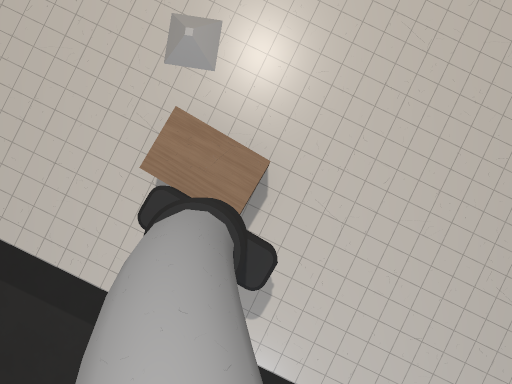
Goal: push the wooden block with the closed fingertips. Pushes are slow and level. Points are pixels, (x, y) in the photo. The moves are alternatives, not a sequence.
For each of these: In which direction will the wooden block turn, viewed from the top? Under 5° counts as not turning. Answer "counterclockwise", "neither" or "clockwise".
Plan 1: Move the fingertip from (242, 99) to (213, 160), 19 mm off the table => neither
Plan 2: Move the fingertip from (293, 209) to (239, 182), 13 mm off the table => neither
